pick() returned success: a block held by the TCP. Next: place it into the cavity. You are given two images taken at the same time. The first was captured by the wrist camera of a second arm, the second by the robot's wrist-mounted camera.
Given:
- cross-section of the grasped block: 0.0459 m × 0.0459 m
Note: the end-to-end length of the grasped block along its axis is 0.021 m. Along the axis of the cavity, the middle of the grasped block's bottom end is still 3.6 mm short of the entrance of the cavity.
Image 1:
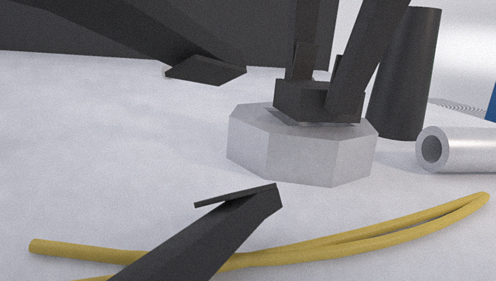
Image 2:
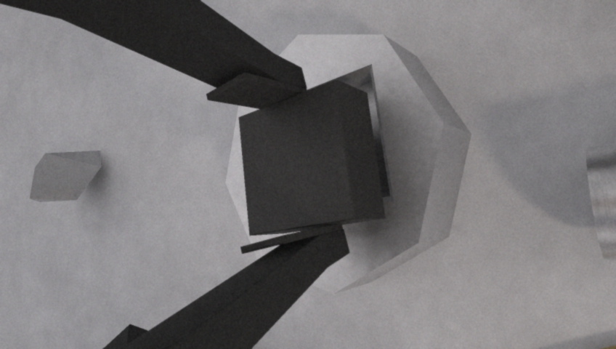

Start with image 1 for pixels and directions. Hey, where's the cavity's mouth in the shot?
[306, 116]
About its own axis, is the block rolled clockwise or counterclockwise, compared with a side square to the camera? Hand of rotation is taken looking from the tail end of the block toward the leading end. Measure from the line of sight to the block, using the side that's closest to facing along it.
Counterclockwise
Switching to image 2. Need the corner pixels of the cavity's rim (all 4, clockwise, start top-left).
[274, 107], [367, 70], [387, 196], [287, 214]
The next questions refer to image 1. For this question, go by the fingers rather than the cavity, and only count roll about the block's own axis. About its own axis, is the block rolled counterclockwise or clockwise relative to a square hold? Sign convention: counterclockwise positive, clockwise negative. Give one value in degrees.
-5
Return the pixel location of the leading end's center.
[313, 114]
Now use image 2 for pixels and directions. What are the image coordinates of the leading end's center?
[324, 167]
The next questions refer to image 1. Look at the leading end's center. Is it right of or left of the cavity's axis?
Right
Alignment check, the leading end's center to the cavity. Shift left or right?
Left
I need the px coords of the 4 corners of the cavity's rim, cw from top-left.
[266, 108], [321, 109], [352, 125], [289, 125]
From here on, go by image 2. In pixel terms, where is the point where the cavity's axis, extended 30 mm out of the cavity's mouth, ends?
[274, 138]
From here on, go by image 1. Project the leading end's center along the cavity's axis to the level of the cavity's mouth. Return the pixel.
[313, 119]
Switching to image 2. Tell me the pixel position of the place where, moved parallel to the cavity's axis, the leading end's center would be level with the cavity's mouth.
[329, 167]
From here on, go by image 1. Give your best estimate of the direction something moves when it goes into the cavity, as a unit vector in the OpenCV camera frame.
[-0.09, 0.95, 0.30]
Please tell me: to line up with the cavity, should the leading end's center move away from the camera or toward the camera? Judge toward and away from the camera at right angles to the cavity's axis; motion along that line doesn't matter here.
Away
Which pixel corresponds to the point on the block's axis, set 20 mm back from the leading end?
[317, 86]
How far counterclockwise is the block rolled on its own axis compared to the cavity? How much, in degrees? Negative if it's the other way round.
0
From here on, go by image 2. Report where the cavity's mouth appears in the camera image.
[325, 147]
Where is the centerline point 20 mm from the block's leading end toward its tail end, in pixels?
[291, 162]
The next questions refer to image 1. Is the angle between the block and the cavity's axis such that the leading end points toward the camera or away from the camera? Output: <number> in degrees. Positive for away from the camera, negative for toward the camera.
-1
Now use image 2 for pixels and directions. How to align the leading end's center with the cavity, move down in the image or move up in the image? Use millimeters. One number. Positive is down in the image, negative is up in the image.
-7.8
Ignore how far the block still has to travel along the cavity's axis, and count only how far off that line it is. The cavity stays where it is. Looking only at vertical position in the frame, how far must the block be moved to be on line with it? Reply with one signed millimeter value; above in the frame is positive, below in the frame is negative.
+7.8 mm
